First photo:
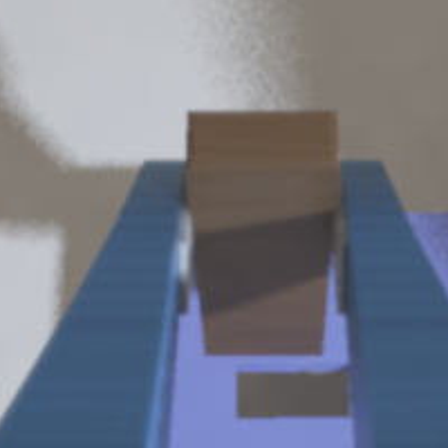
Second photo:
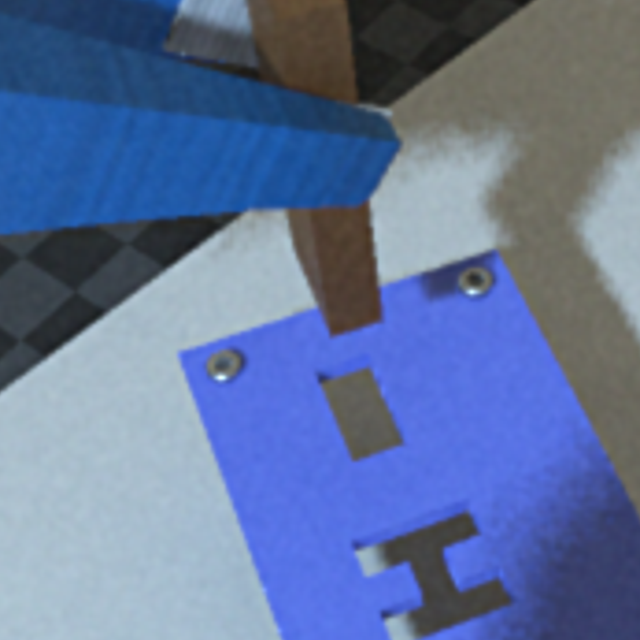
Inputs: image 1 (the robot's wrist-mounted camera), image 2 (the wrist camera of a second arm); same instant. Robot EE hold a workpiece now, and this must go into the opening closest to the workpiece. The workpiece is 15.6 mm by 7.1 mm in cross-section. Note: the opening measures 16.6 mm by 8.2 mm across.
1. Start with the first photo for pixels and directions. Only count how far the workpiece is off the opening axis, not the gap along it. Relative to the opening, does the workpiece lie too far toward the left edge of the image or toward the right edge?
It lies too far toward the left edge.
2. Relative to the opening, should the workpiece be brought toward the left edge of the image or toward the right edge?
It should be brought toward the right edge.
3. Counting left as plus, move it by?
-4.2 mm
